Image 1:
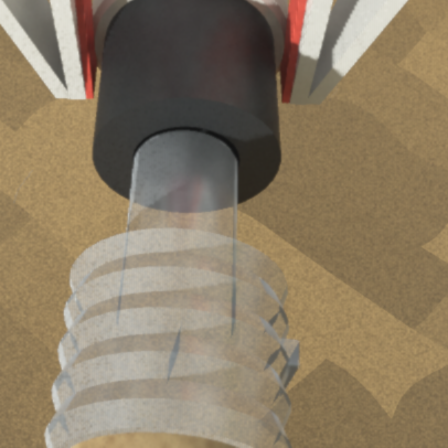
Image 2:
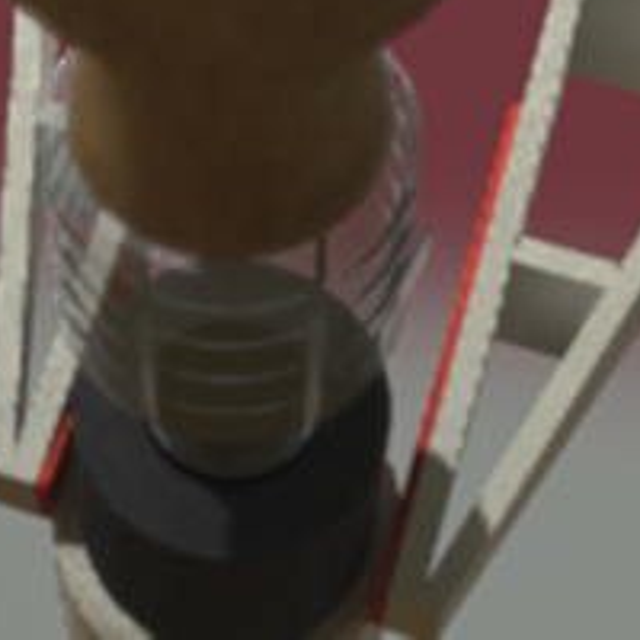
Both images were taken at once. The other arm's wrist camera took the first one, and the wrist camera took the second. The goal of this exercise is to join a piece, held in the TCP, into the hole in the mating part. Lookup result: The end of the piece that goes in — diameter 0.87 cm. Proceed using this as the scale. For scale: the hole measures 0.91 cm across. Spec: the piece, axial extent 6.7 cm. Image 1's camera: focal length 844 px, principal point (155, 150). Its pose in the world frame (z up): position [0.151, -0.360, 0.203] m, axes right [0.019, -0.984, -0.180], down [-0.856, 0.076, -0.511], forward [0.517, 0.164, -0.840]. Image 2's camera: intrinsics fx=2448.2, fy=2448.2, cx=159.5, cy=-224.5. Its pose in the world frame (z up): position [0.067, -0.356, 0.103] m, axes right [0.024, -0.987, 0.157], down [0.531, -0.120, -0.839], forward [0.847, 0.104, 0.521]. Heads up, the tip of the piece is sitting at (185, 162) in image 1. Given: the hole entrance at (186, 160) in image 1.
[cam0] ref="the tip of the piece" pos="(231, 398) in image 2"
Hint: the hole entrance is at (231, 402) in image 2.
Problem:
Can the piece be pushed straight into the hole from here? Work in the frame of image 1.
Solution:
Yes. It's lined up and straight, so slide it straight in.
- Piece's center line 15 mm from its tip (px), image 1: (175, 322)
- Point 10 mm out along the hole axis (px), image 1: (183, 262)
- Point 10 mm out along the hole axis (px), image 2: (235, 311)
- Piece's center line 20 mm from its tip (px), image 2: (229, 188)
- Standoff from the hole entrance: 0.3 mm
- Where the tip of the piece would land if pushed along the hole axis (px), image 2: (231, 400)
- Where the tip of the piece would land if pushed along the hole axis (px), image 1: (185, 159)
